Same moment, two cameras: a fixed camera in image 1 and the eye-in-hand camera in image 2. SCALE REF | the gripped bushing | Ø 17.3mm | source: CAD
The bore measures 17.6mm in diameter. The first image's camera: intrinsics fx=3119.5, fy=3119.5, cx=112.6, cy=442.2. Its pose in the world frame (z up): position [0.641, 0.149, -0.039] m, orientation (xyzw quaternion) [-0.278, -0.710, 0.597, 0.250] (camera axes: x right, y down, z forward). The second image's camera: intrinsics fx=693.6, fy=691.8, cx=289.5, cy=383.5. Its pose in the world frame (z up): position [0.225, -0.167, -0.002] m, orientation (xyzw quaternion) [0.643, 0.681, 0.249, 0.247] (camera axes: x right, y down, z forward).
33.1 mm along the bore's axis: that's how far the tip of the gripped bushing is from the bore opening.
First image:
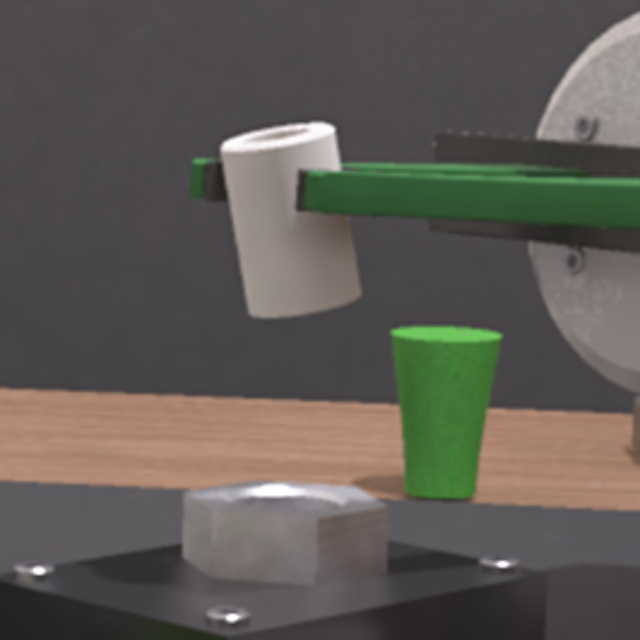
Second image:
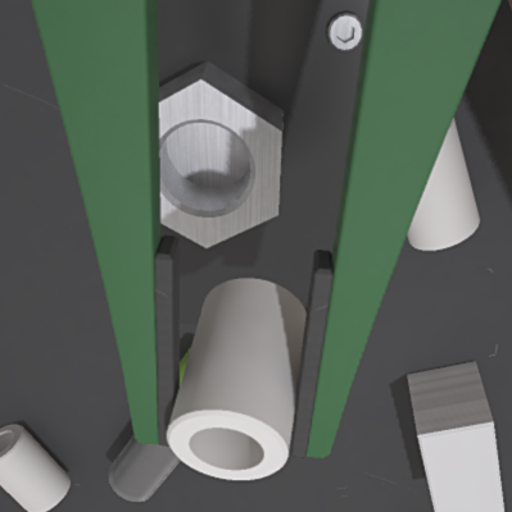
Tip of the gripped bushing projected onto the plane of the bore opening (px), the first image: (298, 516)
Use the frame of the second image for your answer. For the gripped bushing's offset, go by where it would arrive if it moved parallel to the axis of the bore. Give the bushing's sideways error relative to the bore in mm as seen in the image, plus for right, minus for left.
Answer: +13 mm
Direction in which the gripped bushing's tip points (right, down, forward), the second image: [0.12, -0.78, 0.62]
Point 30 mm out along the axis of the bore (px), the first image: (291, 311)
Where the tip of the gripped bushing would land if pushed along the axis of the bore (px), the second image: (264, 221)
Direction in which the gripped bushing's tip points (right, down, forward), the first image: [0.18, 0.96, 0.22]
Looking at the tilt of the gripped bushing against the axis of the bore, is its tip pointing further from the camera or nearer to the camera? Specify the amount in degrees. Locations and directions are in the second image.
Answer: 11° nearer
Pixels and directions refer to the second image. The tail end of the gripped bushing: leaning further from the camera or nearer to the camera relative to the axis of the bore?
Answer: Further
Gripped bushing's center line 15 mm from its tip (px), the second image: (239, 388)
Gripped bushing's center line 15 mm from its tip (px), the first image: (288, 207)
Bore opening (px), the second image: (204, 170)
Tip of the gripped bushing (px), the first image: (305, 303)
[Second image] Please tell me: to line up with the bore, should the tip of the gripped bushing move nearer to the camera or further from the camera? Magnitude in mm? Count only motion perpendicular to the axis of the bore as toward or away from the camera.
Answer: 8 mm nearer
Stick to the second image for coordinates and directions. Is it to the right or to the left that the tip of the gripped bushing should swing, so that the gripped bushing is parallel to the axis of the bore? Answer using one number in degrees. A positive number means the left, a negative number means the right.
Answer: +4
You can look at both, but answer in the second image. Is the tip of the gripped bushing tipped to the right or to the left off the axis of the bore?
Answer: Right
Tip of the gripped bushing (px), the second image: (255, 317)
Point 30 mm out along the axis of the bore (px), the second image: (183, 251)
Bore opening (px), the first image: (285, 498)
